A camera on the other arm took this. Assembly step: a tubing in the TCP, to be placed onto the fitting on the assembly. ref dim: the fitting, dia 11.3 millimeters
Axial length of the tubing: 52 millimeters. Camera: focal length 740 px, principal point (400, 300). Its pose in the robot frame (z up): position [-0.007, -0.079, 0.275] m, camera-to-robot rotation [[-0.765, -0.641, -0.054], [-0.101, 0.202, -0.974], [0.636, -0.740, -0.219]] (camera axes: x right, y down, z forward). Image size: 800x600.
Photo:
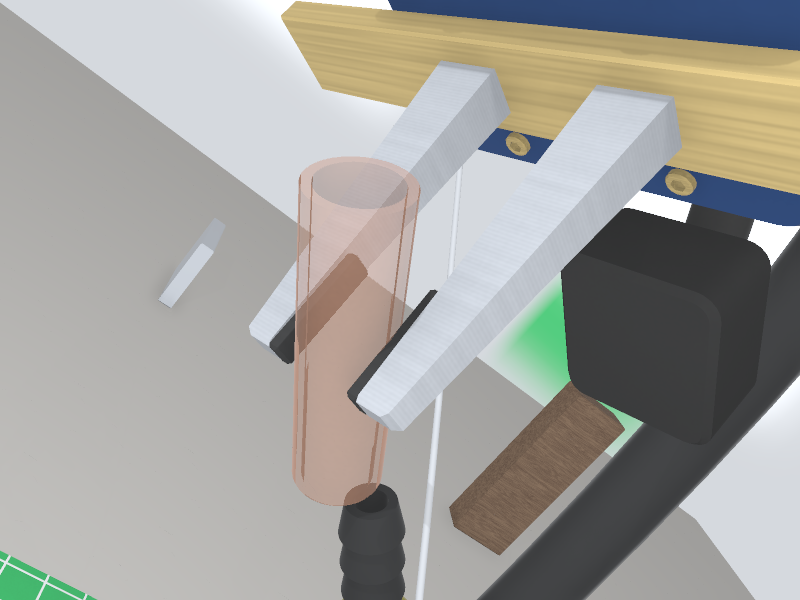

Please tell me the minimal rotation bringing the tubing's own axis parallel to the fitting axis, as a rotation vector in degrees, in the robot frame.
[7, 7, -7]
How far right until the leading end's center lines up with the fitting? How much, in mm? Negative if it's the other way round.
+5.3
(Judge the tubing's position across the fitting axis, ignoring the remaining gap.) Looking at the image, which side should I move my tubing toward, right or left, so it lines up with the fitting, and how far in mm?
Right, 5.3 mm
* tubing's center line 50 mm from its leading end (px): (358, 202)
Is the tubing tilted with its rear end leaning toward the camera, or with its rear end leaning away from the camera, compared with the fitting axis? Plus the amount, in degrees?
toward, 11°
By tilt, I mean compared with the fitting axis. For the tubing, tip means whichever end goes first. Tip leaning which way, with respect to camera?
Away from the camera.
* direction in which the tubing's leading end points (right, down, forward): [-0.10, 0.79, 0.60]
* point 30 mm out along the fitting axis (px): (367, 341)
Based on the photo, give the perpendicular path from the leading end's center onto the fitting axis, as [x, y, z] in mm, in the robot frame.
[-4.6, 1.0, 3.3]
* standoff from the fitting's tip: 5.0 mm
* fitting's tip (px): (371, 500)
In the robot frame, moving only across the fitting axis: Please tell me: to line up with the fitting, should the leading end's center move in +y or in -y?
+y
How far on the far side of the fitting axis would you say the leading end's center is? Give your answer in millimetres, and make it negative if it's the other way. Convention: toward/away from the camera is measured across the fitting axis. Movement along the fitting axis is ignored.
+2.1
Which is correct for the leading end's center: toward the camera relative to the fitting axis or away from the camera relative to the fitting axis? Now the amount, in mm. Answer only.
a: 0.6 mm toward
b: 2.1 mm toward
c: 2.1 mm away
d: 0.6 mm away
c
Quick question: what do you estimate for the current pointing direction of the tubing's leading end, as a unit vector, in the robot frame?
[-0.46, -0.41, -0.78]
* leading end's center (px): (337, 469)
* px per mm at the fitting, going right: 6.1
